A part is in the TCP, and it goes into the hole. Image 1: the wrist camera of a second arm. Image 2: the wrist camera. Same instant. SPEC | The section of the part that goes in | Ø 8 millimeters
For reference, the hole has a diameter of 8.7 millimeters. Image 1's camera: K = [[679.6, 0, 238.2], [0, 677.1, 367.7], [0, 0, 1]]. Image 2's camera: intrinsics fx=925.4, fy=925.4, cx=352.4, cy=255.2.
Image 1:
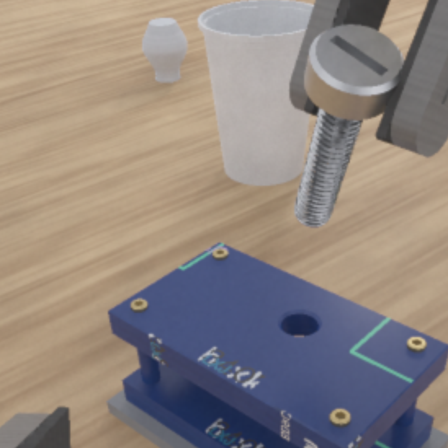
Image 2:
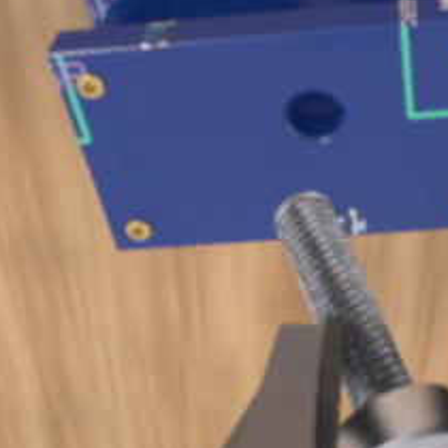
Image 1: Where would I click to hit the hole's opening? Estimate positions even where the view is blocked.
[299, 322]
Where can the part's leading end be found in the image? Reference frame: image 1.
[312, 212]
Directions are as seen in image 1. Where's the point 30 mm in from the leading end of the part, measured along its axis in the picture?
[345, 100]
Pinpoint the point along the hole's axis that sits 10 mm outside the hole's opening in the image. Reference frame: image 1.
[300, 287]
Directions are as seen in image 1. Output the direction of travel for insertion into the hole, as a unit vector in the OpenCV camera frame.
[0.04, 0.74, 0.67]
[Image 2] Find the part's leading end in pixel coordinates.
[302, 211]
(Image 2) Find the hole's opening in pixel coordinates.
[314, 117]
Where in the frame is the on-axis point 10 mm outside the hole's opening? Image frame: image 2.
[311, 154]
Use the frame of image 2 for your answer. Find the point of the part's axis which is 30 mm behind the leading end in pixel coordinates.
[384, 398]
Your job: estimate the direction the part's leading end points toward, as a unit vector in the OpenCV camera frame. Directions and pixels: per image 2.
[-0.35, -0.74, 0.57]
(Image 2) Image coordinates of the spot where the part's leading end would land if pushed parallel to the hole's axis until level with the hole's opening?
[313, 101]
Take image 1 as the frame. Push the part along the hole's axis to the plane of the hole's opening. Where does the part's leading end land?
[307, 316]
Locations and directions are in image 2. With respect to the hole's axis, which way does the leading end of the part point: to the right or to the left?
left
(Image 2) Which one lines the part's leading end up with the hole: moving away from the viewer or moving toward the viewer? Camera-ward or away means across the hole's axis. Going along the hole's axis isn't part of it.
away
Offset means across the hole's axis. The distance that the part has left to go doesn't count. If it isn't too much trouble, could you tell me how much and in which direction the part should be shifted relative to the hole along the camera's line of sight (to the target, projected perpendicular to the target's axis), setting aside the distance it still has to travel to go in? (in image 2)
2.9 mm away from the camera
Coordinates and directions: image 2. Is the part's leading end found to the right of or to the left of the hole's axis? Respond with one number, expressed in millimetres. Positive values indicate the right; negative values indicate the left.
-0.5
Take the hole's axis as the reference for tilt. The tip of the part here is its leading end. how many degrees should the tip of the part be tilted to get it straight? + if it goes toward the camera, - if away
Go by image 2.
-8°
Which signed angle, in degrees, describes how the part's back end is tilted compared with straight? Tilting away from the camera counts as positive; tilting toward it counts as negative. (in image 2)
+8°
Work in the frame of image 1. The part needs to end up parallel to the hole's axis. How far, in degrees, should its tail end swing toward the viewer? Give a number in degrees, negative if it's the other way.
-22
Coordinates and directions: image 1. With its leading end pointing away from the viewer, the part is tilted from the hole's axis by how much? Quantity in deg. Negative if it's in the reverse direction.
+22
